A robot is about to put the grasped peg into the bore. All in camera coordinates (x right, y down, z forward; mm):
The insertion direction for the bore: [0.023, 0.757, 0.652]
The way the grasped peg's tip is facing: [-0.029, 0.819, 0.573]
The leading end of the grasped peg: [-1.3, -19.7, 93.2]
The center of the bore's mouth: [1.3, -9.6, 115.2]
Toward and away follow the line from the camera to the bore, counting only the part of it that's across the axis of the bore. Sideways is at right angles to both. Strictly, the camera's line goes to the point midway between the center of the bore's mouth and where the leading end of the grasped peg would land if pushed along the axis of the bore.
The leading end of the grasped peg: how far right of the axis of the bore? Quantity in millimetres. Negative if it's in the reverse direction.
-2
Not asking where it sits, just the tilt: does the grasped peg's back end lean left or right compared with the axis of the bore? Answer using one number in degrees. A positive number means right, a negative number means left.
+3.1
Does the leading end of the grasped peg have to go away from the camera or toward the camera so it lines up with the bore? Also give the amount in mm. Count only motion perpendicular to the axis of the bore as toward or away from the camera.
away, 10 mm
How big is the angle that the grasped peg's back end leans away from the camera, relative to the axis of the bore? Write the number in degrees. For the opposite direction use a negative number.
+5.7
